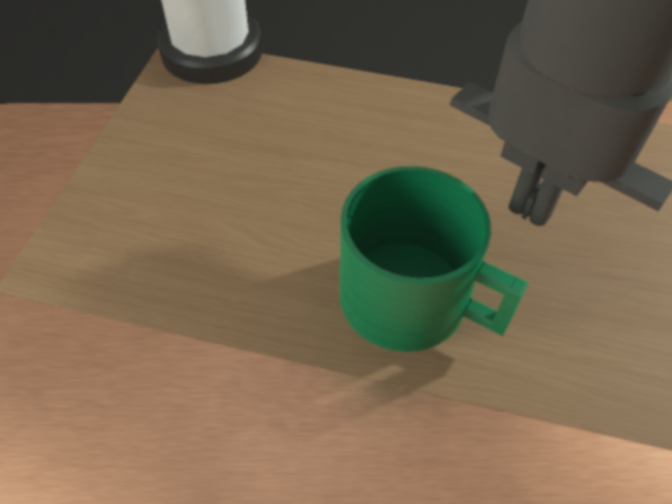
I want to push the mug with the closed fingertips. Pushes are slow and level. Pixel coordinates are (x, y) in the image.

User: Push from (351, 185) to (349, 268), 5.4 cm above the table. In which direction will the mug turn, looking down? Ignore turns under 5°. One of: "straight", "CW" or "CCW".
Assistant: CCW
